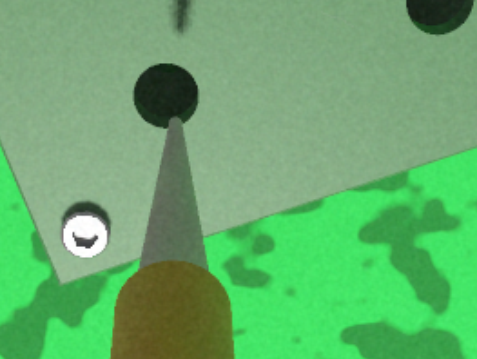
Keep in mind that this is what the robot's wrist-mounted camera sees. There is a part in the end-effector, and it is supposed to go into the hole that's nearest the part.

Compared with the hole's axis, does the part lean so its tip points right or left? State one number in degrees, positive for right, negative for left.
-0.1

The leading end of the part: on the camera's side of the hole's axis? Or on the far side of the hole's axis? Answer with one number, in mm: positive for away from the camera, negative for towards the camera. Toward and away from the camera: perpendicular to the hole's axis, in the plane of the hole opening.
-0.5

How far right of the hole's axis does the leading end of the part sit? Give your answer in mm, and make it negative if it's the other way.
1.1

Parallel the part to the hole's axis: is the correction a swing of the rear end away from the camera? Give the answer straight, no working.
No

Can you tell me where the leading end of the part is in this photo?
[175, 123]

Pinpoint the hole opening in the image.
[166, 96]

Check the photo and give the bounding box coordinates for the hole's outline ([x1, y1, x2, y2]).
[133, 63, 198, 128]

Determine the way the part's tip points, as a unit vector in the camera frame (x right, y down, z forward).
[-0.01, -0.53, 0.85]

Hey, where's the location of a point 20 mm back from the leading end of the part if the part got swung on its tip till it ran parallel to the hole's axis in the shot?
[174, 186]

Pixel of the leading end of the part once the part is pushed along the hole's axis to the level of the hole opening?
[176, 91]

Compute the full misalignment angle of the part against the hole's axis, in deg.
2.7
